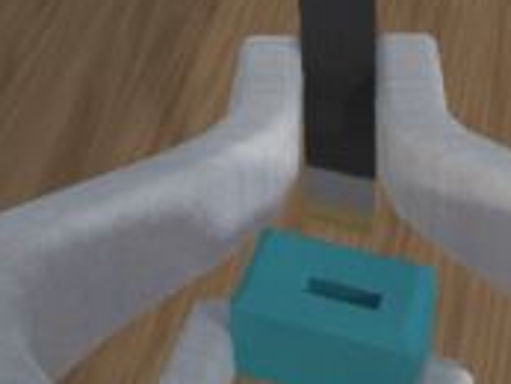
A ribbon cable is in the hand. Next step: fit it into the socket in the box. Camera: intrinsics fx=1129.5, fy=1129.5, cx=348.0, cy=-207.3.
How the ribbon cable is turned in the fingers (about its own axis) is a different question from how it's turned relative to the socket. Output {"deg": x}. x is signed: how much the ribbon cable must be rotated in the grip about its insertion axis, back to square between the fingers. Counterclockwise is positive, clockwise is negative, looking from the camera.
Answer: {"deg": 16}
